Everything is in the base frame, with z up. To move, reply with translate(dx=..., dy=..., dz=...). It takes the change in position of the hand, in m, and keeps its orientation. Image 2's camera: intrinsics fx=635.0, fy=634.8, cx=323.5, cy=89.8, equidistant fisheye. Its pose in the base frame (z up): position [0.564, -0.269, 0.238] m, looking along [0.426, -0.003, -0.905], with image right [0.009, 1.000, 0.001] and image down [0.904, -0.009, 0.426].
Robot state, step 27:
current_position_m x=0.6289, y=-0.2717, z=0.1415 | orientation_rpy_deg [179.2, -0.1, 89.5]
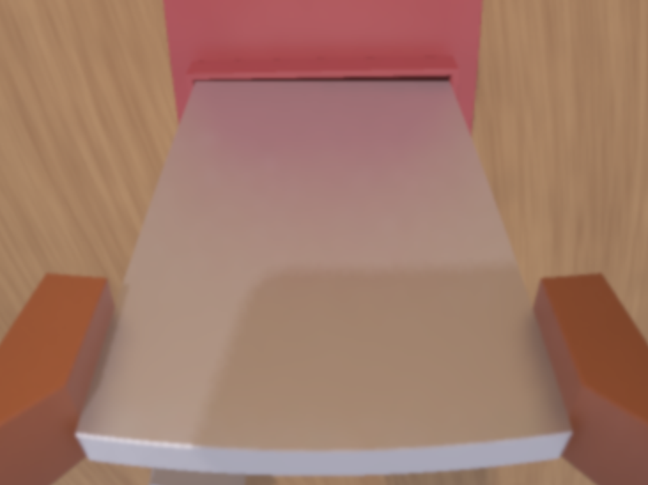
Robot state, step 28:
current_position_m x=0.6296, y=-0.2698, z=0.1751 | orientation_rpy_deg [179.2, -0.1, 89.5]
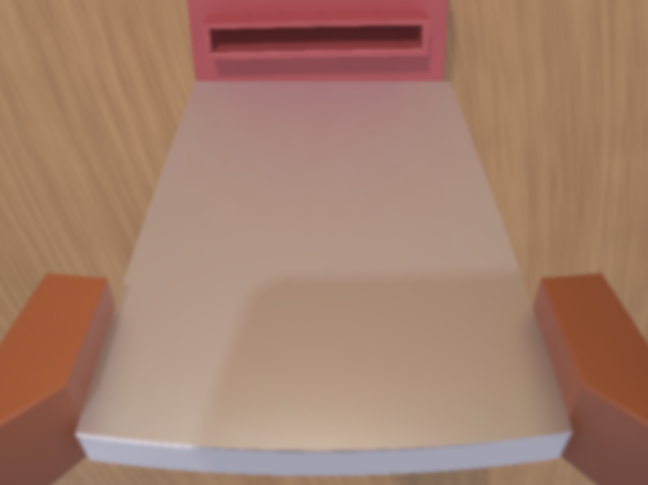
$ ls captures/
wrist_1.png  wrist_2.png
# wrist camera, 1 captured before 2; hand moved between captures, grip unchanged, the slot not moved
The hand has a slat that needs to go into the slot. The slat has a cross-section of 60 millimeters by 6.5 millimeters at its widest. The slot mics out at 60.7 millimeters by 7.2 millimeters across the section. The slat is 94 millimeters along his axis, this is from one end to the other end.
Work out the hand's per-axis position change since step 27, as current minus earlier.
x=0.0007, y=0.0019, z=0.0336

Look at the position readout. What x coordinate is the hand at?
0.6296 m

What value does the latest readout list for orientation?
[179.2, -0.1, 89.5]
